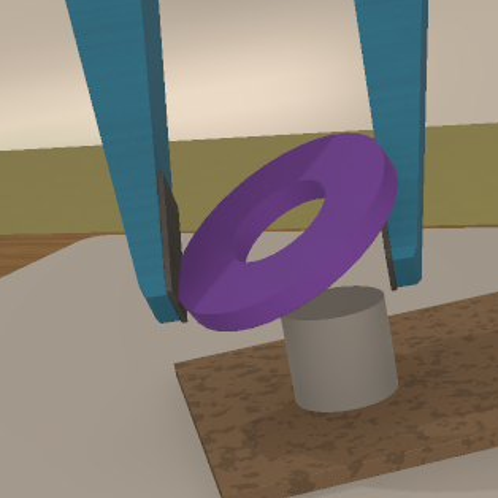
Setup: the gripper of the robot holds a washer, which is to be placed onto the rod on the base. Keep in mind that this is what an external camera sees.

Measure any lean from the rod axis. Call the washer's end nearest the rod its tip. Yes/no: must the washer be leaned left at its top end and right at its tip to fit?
no

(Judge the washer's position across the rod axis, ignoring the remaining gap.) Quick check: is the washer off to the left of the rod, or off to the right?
It's off to the left.

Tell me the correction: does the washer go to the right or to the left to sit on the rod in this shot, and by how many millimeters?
To the right, 6.1 millimeters

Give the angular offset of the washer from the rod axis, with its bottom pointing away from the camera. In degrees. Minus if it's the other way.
16

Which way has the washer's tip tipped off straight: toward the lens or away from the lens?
Away from the lens, by 16°.

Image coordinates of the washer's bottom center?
(292, 238)

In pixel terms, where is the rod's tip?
(331, 302)

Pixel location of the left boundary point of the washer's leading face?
(190, 302)

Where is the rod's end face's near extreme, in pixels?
(335, 318)

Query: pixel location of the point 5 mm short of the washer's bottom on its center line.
(278, 222)

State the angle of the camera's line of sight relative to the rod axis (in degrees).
73°

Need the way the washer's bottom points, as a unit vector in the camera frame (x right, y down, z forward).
[0.53, 0.66, 0.53]

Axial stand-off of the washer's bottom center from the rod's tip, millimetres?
15.2 mm

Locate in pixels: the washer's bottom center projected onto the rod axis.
(320, 235)

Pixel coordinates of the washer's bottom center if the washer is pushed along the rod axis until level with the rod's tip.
(303, 305)
